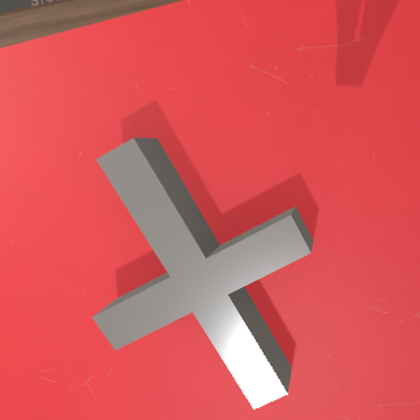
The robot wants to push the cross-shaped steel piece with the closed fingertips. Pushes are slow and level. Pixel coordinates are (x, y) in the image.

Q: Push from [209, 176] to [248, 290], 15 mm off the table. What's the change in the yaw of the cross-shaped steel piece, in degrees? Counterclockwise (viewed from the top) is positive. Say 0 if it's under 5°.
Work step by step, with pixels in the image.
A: In the image, it goes mostly down.
The center of mass is at [206, 277].
The push's line passes right of the center of mass.
Pushing down, right of the center of mass, turns it clockwise.
Answer: -25
